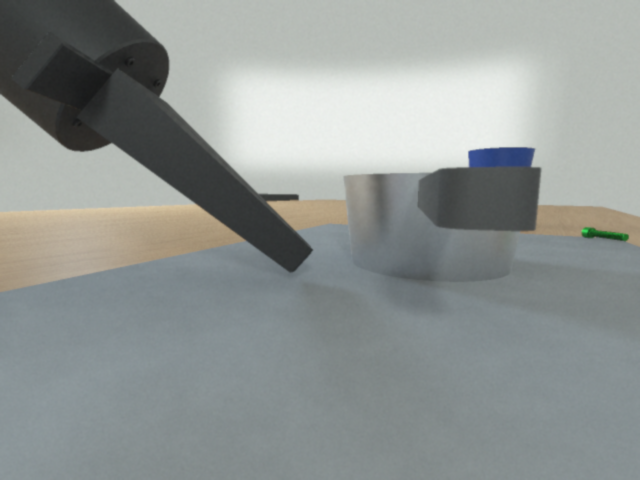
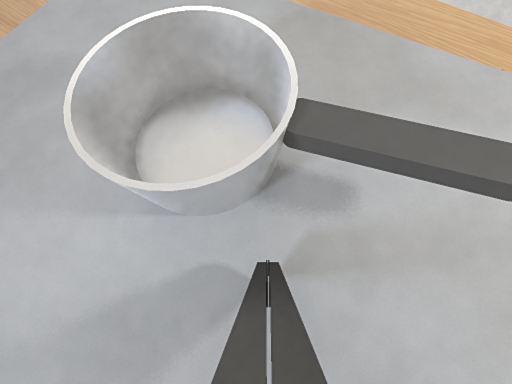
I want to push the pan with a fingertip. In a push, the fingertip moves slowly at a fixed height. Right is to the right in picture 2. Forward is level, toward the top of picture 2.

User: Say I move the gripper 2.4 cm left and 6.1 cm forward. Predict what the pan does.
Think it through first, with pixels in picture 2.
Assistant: The push goes from [268, 272] to [228, 174].
In picture 2, it goes mostly up.
The center of mass is at [209, 128]. Projected to the push's height, it's at [213, 140].
The push's line passes through the center of mass.
Pushing up, through the center of mass, slides it with almost no turn.
Answer: It slides along with almost no turn.
